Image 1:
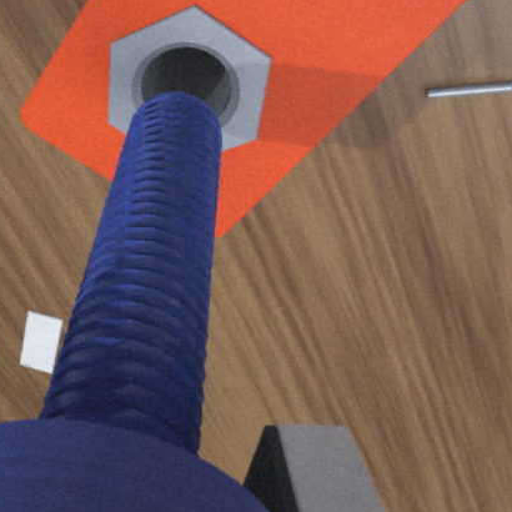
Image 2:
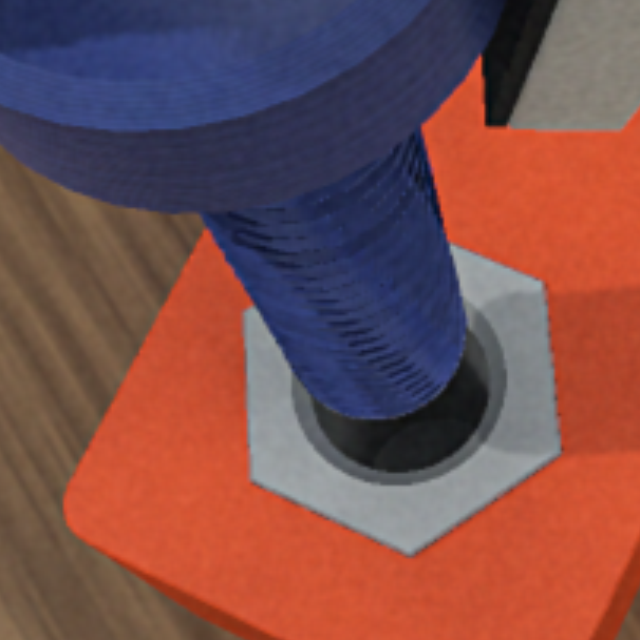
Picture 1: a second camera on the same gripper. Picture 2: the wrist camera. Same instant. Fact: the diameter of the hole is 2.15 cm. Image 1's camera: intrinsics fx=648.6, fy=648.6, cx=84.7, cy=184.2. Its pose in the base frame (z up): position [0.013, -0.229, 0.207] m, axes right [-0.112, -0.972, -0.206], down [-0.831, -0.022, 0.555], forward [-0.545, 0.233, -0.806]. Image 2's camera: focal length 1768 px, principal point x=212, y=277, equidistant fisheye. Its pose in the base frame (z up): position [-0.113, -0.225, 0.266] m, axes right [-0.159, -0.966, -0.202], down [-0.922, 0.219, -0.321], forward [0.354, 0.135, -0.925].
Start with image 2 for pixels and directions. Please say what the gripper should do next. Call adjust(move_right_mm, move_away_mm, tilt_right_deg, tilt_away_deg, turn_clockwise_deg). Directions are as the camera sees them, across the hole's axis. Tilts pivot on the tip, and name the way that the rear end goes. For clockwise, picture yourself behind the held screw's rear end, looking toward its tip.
adjust(0.4, -0.1, 0, 0, 0)
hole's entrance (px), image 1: x=184, y=93
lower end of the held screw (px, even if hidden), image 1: x=175, y=131
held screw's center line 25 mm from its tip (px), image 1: x=163, y=198
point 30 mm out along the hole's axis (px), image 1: x=172, y=159
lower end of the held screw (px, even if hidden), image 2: x=376, y=335
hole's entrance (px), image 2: x=398, y=380
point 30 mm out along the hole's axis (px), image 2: x=367, y=302
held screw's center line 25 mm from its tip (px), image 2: x=346, y=258
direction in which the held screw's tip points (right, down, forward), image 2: [0.20, 0.32, 0.93]
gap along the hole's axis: 18.6 mm
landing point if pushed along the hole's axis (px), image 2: x=394, y=380
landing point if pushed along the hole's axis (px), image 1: x=183, y=93
